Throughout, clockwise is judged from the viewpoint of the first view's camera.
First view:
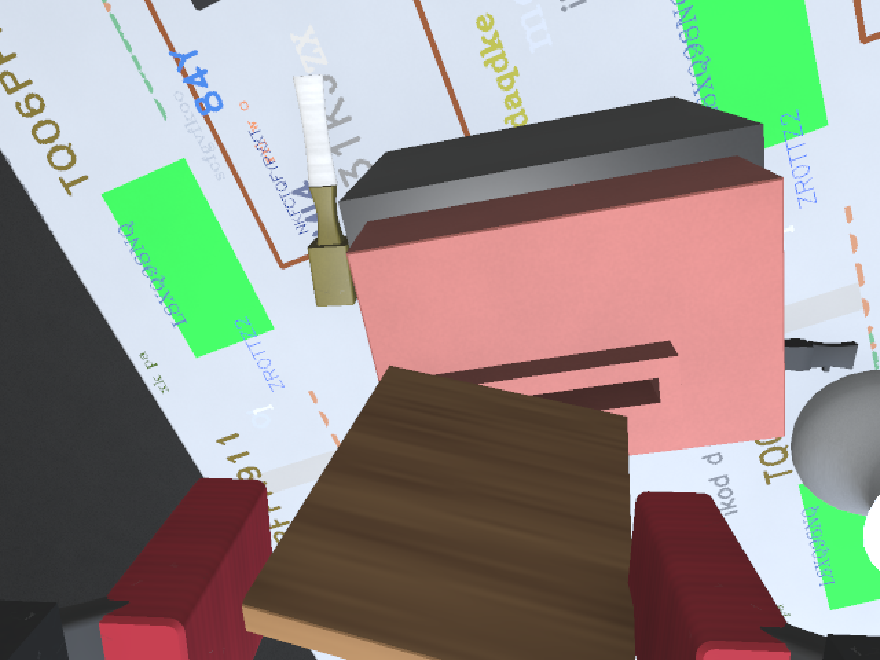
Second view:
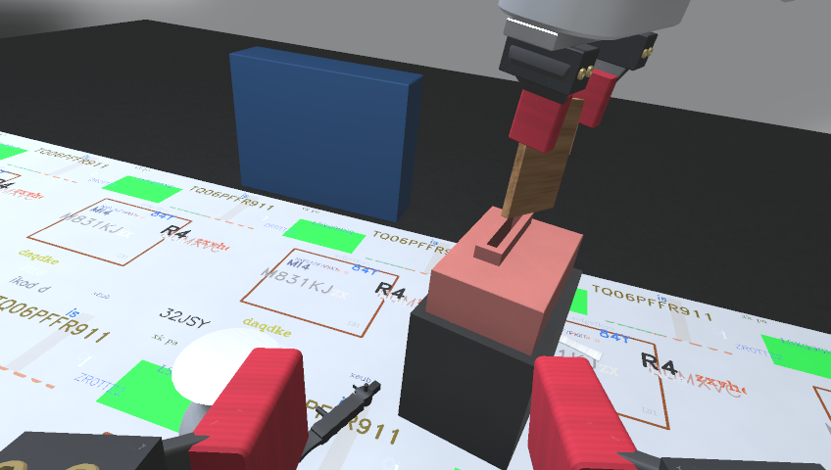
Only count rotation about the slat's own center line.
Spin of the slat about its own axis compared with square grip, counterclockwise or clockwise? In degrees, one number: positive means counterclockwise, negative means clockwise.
-7.1
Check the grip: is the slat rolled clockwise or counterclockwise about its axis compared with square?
clockwise
